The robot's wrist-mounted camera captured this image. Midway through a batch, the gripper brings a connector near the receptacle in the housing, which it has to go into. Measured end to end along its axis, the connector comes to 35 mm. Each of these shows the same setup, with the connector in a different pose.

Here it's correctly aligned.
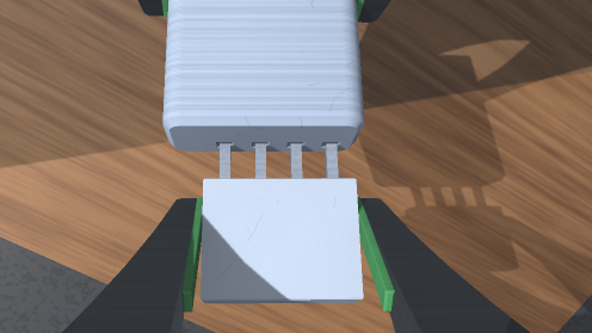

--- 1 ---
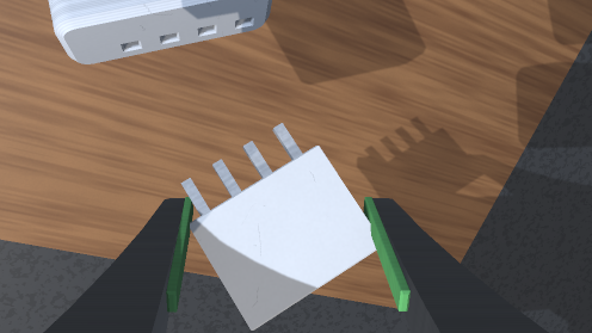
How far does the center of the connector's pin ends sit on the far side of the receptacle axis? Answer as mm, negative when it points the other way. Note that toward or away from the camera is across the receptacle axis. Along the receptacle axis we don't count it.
14.9
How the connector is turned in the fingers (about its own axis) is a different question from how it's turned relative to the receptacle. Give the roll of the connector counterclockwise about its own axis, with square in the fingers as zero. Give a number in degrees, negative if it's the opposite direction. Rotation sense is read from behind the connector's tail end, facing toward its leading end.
-1
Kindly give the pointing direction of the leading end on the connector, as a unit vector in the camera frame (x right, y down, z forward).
[-0.53, -0.83, 0.17]

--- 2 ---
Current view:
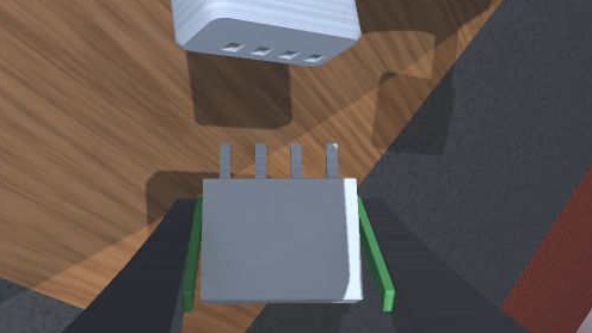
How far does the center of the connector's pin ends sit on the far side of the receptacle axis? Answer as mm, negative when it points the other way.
-0.6
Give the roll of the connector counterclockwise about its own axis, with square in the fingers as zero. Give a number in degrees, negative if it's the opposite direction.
0
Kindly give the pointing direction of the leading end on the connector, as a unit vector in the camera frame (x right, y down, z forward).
[0.00, -0.95, 0.32]
